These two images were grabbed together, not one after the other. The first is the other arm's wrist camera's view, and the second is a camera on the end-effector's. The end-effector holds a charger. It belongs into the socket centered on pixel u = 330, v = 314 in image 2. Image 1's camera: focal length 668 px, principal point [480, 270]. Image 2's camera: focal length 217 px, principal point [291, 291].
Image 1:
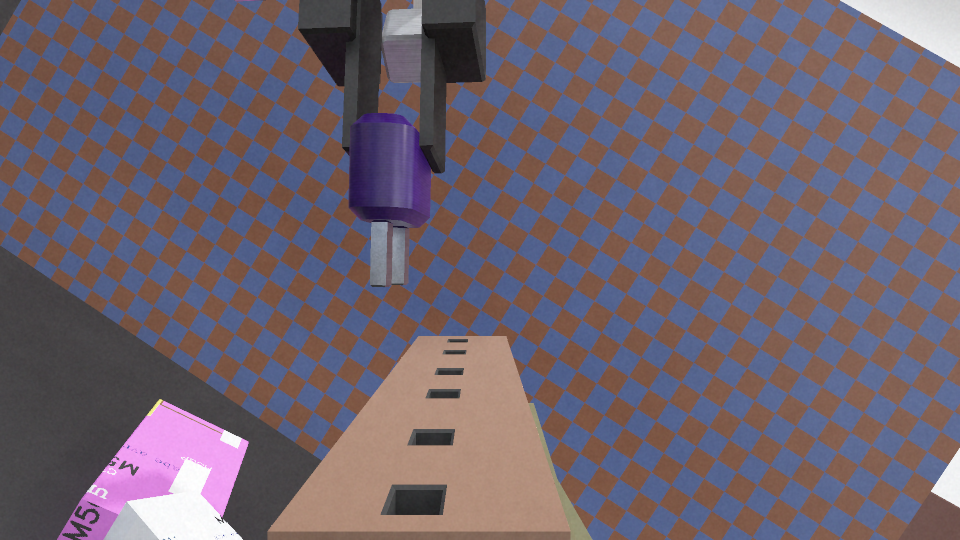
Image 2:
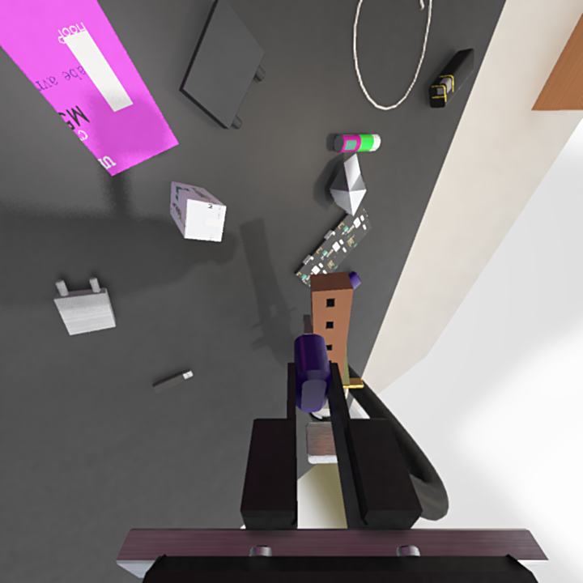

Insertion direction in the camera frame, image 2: [-0.01, -0.64, 0.77]

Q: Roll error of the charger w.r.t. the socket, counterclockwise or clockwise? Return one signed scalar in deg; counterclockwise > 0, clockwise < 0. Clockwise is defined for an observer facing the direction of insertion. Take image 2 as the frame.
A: -5
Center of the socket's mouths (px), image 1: [456, 346]
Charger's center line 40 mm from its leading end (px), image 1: [394, 135]
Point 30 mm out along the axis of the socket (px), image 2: [337, 351]

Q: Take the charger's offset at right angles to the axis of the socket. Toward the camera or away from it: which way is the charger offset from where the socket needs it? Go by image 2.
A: Toward

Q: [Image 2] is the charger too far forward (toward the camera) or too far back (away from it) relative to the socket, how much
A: too far forward, 5.4 mm
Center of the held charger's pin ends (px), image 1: [390, 285]
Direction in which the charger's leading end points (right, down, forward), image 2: [-0.03, -0.63, 0.78]
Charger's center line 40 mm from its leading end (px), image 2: [312, 393]

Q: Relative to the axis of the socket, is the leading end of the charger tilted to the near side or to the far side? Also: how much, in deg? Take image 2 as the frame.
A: Far side, 1°

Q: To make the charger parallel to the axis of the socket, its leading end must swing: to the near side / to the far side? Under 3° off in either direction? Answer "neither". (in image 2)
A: neither
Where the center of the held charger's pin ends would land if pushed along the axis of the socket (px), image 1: [390, 344]
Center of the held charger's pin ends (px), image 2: [305, 330]
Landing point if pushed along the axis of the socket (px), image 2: [304, 312]

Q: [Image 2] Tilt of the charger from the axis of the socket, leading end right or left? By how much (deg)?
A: Left, 1°
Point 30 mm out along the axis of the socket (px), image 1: [456, 230]
